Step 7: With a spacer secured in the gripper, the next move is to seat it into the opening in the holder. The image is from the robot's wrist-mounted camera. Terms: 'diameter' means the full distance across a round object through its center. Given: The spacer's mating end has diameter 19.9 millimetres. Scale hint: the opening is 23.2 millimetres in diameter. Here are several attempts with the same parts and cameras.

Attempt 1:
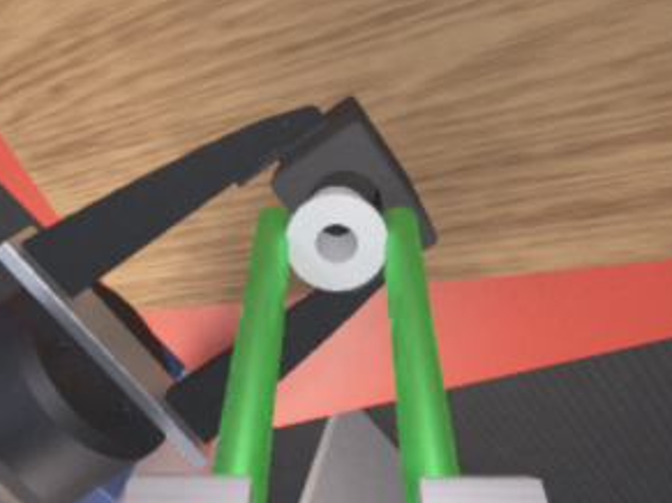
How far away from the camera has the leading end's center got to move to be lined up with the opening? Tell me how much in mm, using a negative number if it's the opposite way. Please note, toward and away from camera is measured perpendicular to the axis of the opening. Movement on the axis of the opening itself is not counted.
-0.4

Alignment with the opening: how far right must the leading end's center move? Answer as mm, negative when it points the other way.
2.8

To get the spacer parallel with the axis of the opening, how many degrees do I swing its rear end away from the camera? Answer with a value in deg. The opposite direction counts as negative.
0

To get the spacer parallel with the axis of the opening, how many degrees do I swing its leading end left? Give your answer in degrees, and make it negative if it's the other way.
0

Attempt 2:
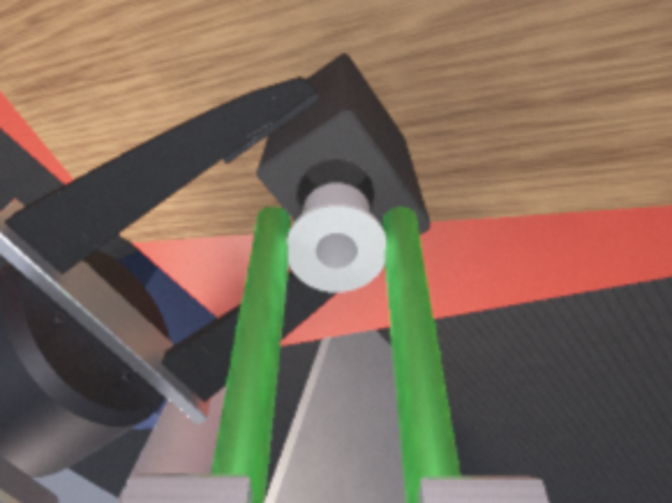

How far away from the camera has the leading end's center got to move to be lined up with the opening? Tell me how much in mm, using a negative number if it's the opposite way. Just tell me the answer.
-3.0

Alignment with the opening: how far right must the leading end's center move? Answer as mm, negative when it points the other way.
-0.1

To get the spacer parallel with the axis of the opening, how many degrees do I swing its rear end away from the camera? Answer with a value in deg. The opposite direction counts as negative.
-1

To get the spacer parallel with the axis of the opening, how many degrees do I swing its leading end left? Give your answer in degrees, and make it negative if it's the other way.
0

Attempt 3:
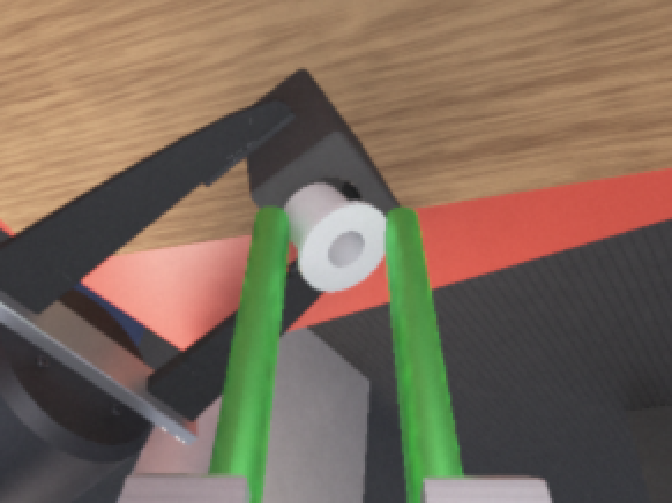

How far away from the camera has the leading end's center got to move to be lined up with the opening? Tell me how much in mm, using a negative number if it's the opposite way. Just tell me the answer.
7.4

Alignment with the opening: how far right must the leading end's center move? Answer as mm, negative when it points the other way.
4.6

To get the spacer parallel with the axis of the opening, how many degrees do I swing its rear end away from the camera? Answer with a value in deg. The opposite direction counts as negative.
-6

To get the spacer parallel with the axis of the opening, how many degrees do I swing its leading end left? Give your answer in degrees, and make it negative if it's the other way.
-16

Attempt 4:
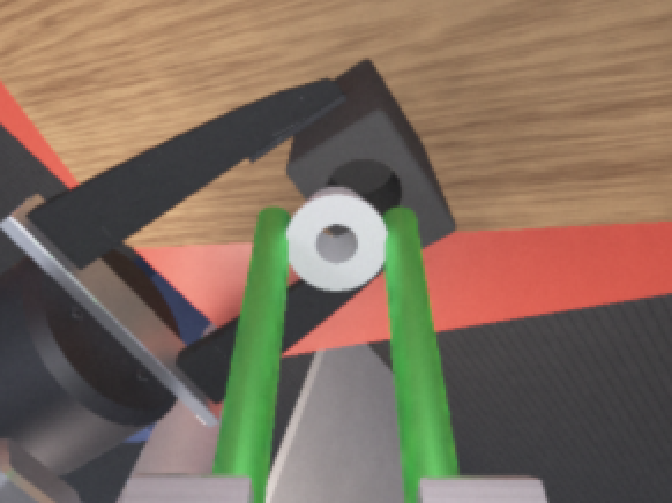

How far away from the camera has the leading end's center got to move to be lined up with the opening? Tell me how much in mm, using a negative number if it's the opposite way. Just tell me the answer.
-4.1

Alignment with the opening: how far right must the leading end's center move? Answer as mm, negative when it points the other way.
8.9

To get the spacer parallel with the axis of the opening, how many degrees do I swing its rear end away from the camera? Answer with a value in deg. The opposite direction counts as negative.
8

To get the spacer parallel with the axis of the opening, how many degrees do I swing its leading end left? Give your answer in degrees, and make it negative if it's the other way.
-2

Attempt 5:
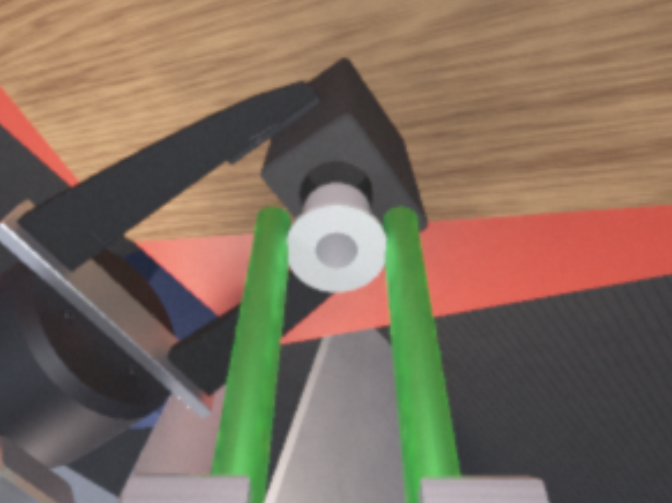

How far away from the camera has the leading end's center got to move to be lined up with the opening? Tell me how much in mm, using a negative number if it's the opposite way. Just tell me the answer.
0.0

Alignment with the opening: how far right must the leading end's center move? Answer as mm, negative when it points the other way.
0.0

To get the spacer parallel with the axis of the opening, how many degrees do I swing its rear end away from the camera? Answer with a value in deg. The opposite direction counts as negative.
0

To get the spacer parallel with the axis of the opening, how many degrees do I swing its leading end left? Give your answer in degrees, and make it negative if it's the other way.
0

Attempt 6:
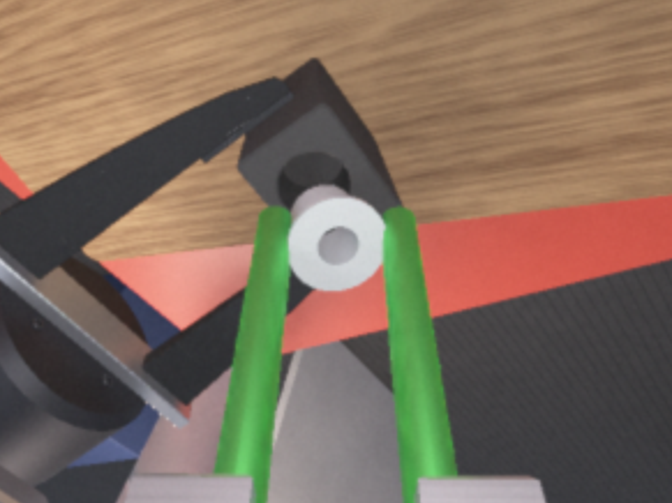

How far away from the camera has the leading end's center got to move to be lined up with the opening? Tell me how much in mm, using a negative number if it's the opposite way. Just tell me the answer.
-4.0

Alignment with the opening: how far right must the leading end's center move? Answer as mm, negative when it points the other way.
-1.8

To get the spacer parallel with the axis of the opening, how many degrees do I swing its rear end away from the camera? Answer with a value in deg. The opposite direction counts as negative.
4

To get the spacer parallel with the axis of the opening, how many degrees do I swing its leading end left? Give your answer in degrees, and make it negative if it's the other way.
-8

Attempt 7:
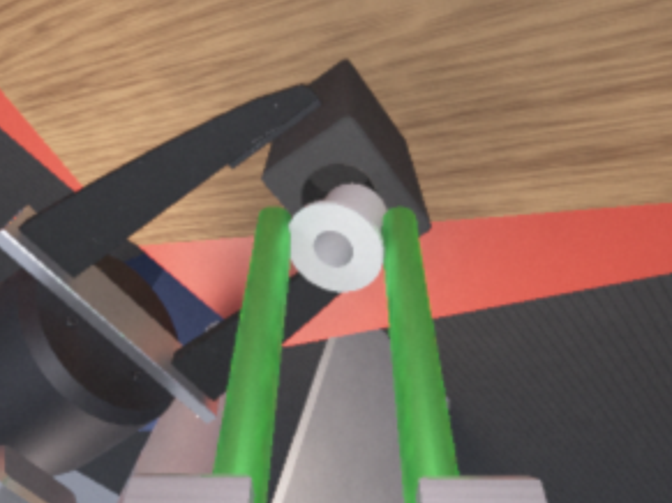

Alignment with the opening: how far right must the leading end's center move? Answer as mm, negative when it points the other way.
-4.7

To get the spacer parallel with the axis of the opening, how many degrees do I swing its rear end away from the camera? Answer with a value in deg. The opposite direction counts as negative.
1

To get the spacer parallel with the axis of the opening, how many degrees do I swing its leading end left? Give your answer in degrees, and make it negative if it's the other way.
18

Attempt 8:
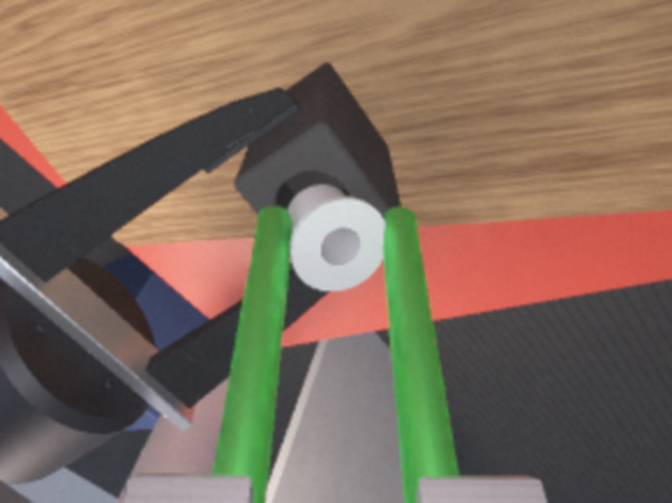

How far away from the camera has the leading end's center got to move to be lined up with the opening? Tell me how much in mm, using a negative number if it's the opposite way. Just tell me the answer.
0.2

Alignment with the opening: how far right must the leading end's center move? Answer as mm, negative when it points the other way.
-2.0

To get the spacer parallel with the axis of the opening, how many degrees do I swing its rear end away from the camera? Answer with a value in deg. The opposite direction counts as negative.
6

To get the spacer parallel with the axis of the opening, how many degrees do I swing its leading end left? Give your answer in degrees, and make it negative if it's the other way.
-18
